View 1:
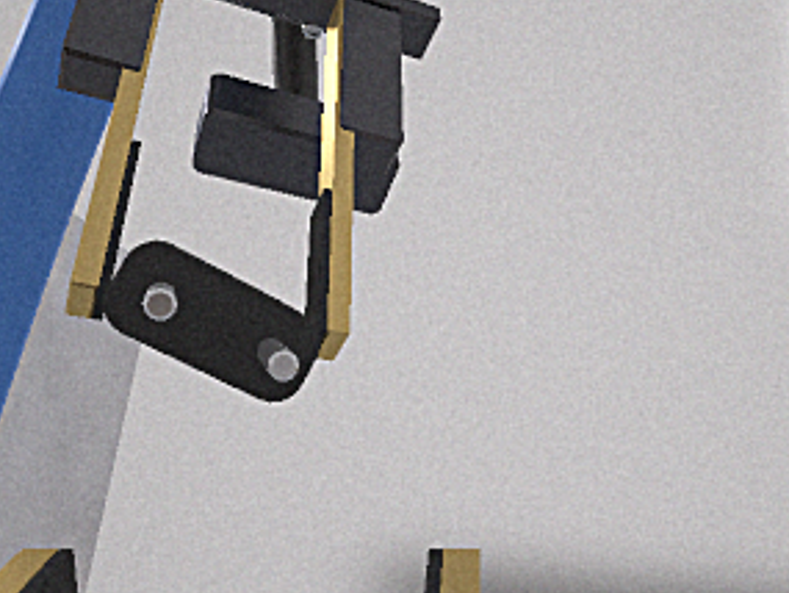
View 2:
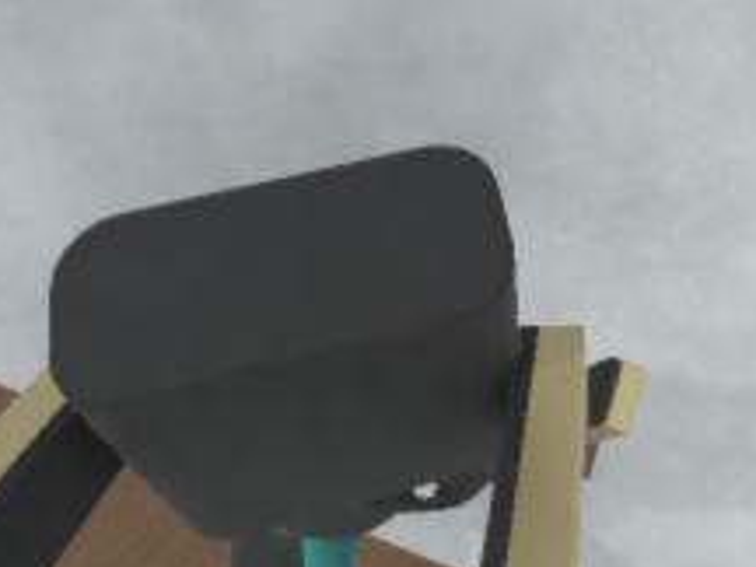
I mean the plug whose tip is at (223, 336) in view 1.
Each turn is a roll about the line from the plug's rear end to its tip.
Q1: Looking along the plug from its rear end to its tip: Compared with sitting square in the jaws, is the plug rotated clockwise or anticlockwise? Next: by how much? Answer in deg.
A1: Anticlockwise, 17°
